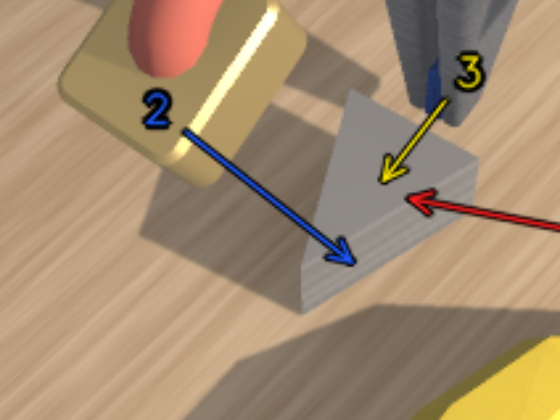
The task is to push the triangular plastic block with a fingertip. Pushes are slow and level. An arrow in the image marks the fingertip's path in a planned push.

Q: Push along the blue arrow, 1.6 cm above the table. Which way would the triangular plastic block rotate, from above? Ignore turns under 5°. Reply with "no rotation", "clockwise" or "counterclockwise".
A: counterclockwise
